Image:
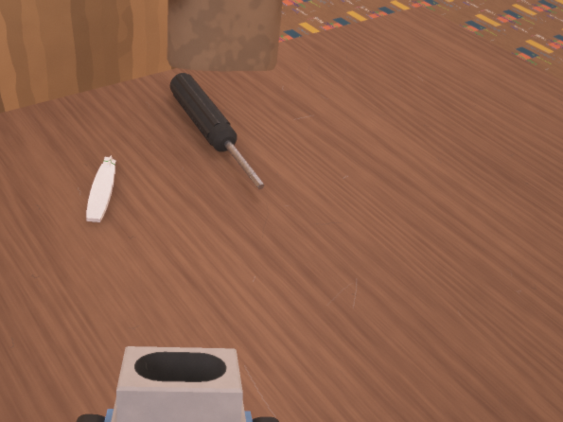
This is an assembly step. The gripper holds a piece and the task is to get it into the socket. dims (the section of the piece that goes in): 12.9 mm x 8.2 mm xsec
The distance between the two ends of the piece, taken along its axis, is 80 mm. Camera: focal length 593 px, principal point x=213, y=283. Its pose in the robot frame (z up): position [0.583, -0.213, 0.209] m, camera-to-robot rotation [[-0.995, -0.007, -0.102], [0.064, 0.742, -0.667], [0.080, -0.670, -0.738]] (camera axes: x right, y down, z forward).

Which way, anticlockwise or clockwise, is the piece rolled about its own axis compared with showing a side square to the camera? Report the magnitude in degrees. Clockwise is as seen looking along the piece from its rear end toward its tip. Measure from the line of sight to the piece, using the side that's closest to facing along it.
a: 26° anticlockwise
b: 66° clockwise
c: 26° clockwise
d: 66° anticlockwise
a
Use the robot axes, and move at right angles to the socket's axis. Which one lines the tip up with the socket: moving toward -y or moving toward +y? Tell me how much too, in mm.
-y, 3 mm
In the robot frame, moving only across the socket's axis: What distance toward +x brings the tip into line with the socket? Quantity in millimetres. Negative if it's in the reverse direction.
4
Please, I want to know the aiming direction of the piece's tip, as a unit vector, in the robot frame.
[0.00, 0.37, -0.93]
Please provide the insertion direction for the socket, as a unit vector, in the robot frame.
[0.00, 0.44, -0.90]
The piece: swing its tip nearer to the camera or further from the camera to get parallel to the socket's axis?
nearer
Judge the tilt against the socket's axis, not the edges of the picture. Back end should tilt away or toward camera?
away
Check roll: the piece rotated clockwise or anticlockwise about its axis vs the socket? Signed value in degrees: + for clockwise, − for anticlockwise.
-23
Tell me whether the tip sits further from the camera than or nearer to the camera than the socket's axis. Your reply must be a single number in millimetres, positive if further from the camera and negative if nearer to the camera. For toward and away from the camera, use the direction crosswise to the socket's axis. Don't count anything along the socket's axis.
-3
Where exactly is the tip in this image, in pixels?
x=222, y=66
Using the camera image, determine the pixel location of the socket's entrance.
x=180, y=366
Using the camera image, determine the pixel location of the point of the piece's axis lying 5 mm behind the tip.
x=225, y=18
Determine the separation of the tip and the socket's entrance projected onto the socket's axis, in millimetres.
41 mm
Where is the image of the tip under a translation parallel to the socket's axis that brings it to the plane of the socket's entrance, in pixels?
x=208, y=377
